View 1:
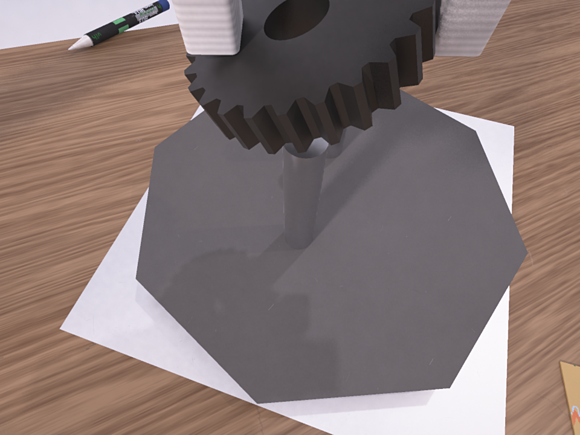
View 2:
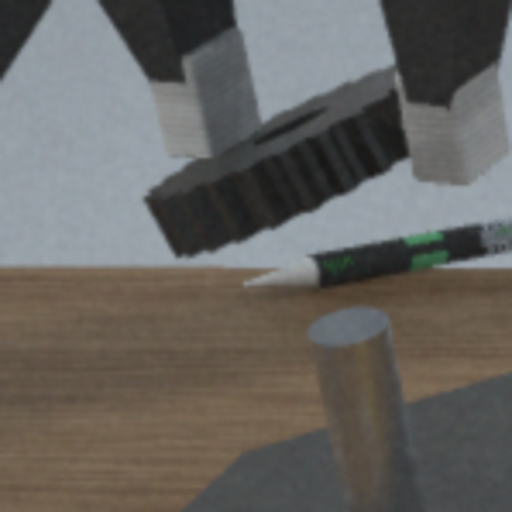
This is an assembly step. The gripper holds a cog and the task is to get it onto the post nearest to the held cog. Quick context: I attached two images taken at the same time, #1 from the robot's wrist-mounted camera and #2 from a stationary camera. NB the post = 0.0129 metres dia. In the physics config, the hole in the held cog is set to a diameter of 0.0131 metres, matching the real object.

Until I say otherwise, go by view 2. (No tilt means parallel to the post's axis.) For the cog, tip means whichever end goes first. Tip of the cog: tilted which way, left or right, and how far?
16° to the right
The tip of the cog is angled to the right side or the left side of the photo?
It is angled to the right side.
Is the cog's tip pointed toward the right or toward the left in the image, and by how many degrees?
Toward the right, 16°
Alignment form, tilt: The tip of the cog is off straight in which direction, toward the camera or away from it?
The tip is off straight by 14° toward the camera.
